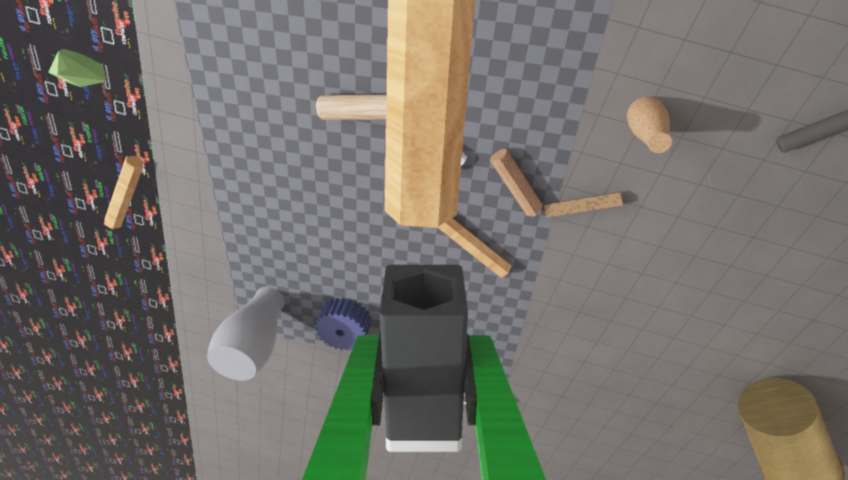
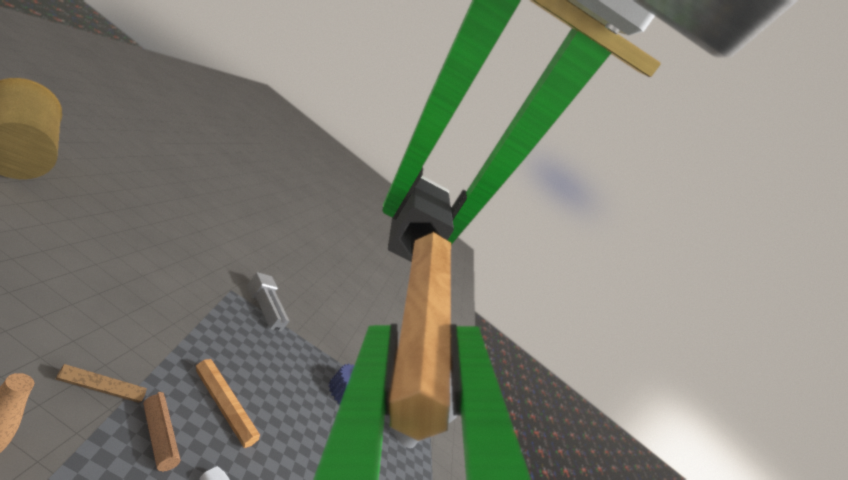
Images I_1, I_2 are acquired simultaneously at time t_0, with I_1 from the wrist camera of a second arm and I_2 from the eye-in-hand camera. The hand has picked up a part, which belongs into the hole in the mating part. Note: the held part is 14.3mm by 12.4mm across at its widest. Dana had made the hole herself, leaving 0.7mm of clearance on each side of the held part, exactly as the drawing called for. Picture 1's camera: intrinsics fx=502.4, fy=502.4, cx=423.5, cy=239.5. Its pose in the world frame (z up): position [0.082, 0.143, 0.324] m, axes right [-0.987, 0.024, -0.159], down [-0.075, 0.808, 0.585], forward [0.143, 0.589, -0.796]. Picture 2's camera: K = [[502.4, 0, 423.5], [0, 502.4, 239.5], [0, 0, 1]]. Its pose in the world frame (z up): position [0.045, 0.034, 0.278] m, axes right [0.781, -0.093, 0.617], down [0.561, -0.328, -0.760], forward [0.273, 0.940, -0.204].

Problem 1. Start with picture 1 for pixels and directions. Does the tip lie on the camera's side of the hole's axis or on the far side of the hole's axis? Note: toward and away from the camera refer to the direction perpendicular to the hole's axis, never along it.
Camera's side
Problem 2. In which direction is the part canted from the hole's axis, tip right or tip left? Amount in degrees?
Left, 3°
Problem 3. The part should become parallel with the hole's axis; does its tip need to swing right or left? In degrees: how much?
Right, 3°
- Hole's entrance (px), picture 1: [423, 288]
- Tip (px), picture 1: [420, 214]
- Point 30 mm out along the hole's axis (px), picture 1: [423, 165]
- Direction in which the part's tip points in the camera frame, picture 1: [-0.05, 0.89, 0.45]
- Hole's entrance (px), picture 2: [420, 239]
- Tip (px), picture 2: [432, 250]
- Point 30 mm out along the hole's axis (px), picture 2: [419, 277]
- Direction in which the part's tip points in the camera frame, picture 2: [0.05, -0.43, 0.90]
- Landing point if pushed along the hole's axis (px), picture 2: [431, 224]
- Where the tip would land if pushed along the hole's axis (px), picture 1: [420, 307]
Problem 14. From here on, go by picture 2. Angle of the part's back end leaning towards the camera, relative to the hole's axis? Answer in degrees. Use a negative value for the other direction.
+1
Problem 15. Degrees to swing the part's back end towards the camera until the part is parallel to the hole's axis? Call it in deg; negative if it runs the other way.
-1
